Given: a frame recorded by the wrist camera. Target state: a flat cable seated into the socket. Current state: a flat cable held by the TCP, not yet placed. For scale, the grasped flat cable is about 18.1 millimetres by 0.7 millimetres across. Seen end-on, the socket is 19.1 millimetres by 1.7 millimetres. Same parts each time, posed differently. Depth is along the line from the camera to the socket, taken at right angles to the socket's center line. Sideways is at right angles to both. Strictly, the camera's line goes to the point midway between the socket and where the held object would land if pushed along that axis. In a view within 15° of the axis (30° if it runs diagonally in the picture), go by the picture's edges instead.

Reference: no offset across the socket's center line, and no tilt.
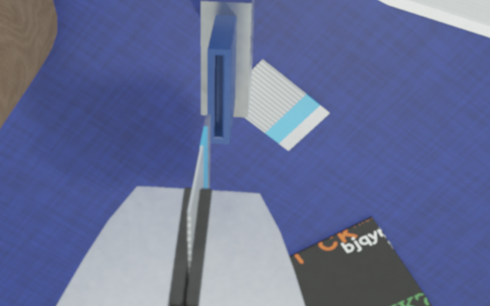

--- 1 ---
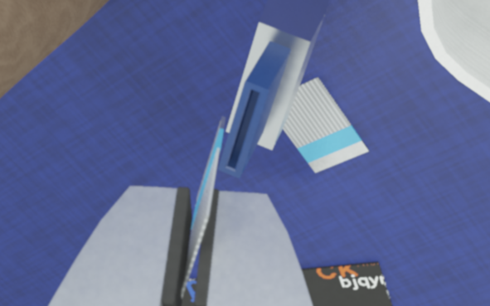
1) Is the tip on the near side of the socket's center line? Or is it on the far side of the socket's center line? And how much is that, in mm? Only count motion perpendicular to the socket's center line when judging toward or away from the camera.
1.3 mm to the far side
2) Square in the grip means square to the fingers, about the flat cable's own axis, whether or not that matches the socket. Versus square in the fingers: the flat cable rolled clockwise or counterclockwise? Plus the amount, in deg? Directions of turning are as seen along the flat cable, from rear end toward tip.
14 degrees clockwise
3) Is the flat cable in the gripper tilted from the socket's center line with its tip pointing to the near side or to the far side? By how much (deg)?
8 degrees to the far side
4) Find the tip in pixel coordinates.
[211, 157]
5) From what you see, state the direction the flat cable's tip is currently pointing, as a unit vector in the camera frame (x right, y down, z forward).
[0.08, -0.52, 0.85]

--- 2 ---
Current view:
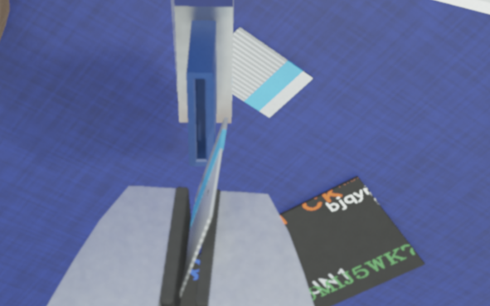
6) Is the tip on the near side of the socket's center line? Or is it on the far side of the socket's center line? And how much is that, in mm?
5.1 mm to the far side
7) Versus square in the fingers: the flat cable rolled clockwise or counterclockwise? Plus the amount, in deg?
16 degrees clockwise
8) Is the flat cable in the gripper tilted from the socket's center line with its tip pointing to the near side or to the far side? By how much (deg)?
9 degrees to the far side
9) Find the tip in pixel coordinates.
[211, 157]
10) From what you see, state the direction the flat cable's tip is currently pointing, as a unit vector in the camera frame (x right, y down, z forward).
[0.08, -0.52, 0.85]

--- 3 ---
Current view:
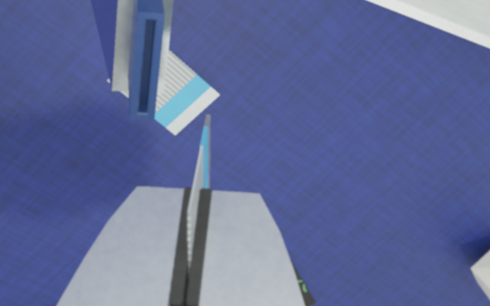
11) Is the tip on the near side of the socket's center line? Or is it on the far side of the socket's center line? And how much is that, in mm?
14.0 mm to the far side
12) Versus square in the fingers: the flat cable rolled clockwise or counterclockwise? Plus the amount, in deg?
0 degrees
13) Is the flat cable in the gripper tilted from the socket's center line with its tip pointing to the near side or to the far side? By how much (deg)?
1 degree to the far side
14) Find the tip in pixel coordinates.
[208, 157]
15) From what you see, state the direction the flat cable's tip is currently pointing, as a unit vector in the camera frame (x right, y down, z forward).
[0.08, -0.52, 0.85]

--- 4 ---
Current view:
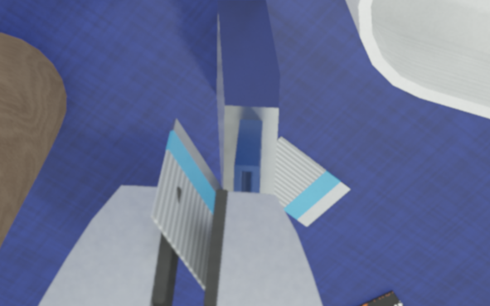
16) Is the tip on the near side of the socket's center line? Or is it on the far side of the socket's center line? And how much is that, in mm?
12.3 mm to the near side
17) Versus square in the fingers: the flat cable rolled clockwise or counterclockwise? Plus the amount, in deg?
30 degrees counterclockwise
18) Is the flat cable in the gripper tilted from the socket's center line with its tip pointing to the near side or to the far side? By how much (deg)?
0 degrees
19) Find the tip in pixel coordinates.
[200, 157]
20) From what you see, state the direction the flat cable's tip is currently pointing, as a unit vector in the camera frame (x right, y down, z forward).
[0.06, -0.51, 0.86]

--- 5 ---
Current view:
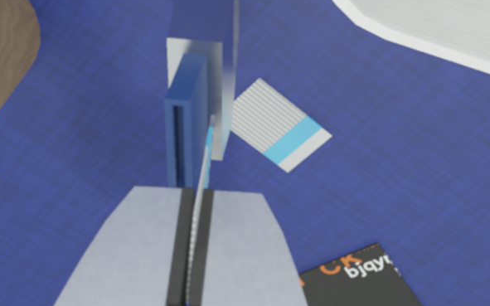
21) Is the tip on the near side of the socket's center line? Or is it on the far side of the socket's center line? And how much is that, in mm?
1.9 mm to the near side
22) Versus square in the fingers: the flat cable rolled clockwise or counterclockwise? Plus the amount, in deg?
5 degrees clockwise
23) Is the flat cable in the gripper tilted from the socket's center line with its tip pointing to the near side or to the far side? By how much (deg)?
4 degrees to the far side
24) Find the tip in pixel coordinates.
[209, 157]
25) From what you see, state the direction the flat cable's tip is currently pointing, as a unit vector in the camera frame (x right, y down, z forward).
[0.08, -0.52, 0.85]

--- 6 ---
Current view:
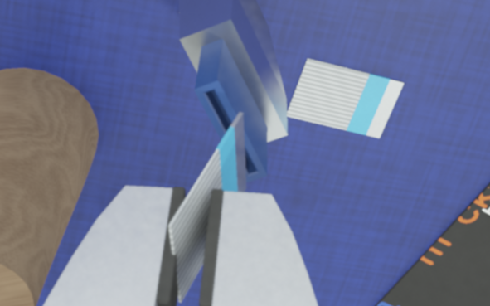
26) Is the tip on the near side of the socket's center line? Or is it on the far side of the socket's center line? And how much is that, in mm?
1.5 mm to the far side
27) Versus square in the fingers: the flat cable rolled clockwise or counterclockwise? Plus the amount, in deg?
3 degrees counterclockwise
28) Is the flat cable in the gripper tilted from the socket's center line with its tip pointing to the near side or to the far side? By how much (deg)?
10 degrees to the near side
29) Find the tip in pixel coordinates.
[243, 151]
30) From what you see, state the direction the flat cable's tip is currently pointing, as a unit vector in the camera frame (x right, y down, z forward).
[0.39, -0.61, 0.69]

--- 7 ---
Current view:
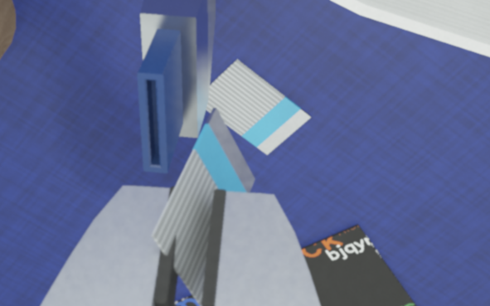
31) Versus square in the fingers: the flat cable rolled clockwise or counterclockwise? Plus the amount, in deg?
23 degrees counterclockwise
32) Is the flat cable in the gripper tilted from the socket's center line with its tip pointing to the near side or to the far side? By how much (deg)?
14 degrees to the near side
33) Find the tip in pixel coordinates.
[234, 144]
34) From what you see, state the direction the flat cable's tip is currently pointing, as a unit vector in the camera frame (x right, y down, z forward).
[0.32, -0.69, 0.65]
